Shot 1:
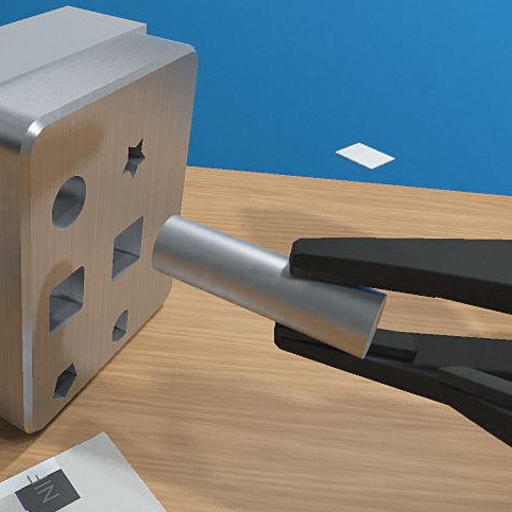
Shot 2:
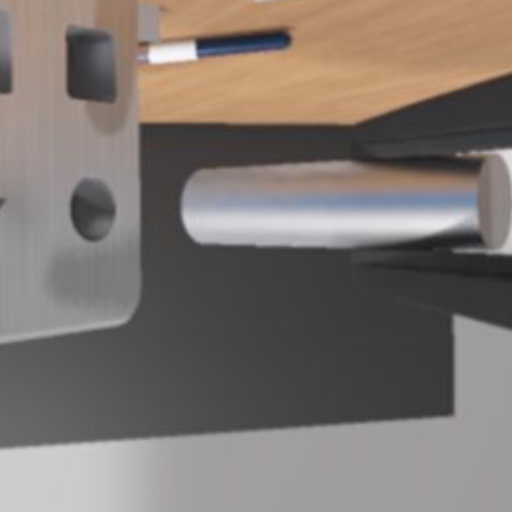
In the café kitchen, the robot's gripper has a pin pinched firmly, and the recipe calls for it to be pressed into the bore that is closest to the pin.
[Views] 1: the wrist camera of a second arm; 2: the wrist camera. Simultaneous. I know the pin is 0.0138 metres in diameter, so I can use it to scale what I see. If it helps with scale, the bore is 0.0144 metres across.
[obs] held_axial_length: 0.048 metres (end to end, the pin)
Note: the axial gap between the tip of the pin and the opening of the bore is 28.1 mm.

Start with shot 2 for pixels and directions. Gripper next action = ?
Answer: It's lined up and straight, so slide it straight in.
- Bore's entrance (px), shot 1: (69, 203)
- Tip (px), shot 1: (166, 242)
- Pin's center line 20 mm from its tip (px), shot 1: (246, 274)
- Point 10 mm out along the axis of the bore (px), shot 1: (102, 216)
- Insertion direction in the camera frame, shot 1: [-0.83, -0.31, 0.46]
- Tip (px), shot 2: (204, 206)
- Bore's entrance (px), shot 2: (93, 208)
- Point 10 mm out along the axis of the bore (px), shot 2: (129, 208)
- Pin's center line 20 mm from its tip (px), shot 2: (306, 204)
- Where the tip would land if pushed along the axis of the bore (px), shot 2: (94, 207)
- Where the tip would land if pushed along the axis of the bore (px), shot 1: (69, 204)

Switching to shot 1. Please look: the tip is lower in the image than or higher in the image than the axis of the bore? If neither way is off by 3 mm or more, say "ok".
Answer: ok
